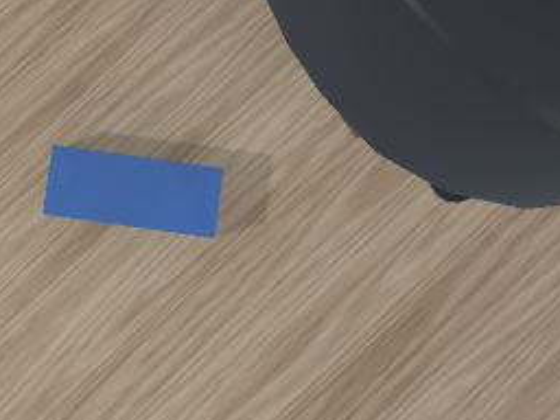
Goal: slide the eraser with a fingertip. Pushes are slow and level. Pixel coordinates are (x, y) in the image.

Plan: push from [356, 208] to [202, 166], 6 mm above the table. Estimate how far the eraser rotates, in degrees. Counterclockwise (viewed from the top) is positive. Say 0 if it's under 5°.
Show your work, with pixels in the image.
In the image, it goes mostly left.
The center of mass is at [133, 191].
The push's line passes above the center of mass.
Pushing left, above the center of mass, turns it counterclockwise.
Answer: 12
